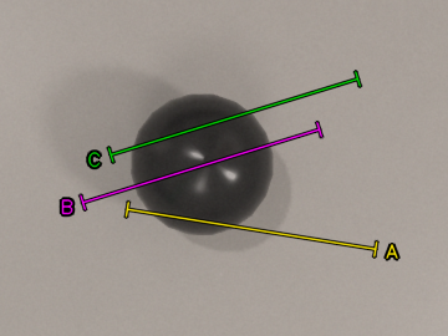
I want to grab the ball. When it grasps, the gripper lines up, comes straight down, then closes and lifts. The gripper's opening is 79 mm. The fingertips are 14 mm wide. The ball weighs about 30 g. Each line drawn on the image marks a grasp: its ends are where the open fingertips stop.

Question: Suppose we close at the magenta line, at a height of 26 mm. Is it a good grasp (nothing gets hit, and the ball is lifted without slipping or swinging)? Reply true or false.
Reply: true
